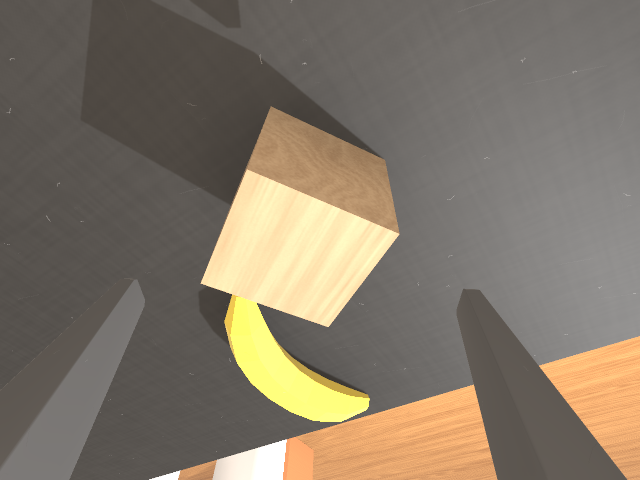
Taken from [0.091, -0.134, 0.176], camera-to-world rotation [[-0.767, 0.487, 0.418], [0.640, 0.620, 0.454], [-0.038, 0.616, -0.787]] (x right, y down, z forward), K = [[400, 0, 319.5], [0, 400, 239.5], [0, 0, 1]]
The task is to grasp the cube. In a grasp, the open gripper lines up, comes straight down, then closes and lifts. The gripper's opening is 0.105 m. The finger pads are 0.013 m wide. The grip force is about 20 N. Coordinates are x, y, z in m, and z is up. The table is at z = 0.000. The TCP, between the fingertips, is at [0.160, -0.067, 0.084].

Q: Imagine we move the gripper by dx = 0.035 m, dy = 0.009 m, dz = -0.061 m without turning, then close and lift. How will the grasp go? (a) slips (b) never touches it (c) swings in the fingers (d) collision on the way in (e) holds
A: a
